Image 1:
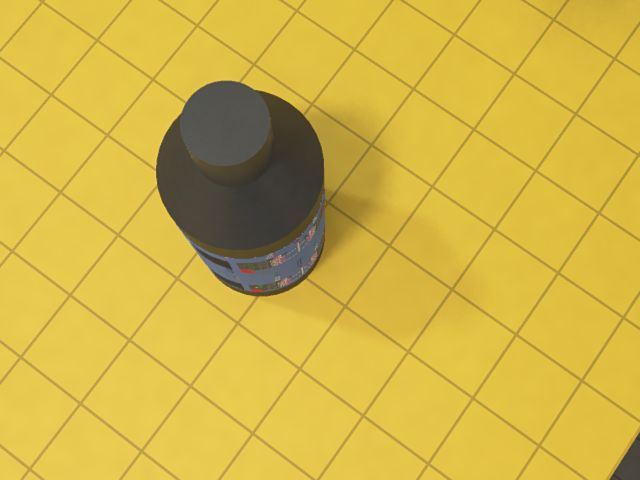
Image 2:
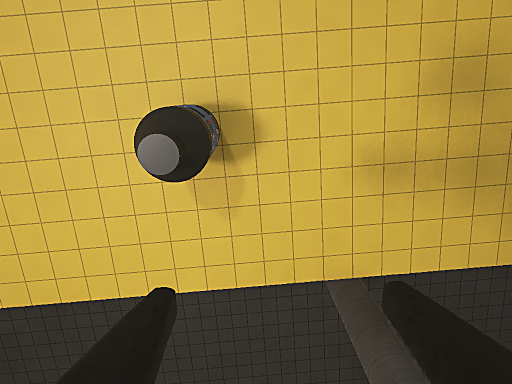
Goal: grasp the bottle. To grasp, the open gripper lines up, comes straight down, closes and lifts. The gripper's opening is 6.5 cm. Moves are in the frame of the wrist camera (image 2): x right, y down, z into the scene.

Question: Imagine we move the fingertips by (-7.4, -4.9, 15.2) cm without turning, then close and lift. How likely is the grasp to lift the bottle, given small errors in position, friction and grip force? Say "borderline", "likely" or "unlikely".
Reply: unlikely

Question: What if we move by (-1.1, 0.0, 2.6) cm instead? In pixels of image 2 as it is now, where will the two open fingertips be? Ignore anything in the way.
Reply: (163, 281) and (330, 276)
